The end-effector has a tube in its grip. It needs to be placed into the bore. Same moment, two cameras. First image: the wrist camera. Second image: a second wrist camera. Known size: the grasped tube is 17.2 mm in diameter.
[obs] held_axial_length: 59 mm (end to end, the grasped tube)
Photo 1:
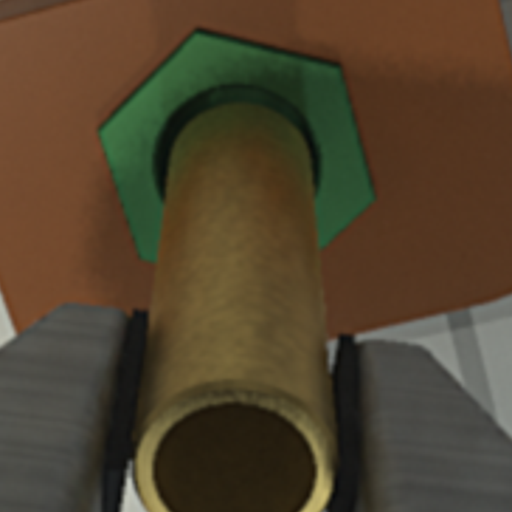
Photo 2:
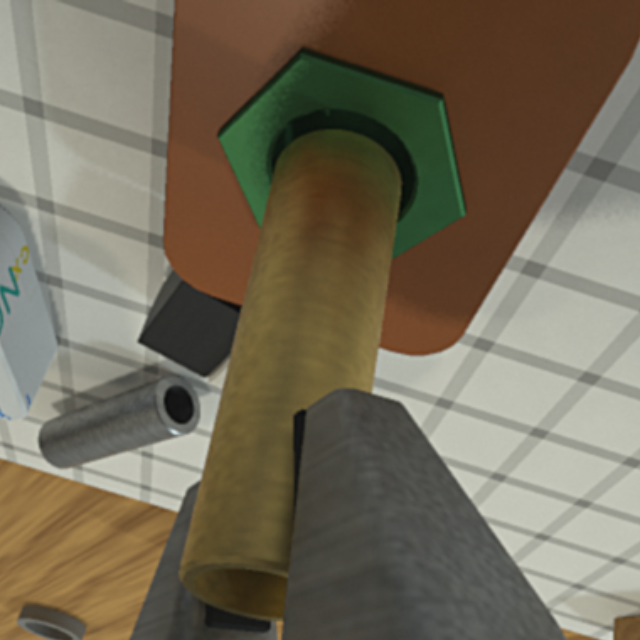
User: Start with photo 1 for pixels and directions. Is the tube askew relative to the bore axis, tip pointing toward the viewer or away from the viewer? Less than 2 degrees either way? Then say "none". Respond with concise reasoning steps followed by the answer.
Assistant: Tip at (240, 169)
50 mm back along its center line: (235, 406)
If it were straight, that would be at (223, 367)
The difference has a component of 37.8 px away from the viewer
At about 10.15 px/mm, that's 37.8 / 10.15 = 3.7 mm
Its back end leans asin(3.7 / 50) = 4° that way, so its tip points toward the viewer
Answer: toward

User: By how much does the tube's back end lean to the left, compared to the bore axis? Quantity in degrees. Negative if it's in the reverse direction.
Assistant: -2
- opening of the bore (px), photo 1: (236, 166)
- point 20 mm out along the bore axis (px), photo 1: (231, 229)
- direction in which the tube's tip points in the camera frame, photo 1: [0.02, -0.39, 0.92]
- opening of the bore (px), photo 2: (341, 177)
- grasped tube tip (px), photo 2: (337, 184)
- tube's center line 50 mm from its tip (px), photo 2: (274, 513)
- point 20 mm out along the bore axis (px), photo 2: (307, 287)
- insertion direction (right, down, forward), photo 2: [0.24, -0.86, 0.44]
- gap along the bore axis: 2.0 mm
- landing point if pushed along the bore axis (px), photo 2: (340, 174)
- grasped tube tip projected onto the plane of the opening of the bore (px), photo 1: (240, 163)
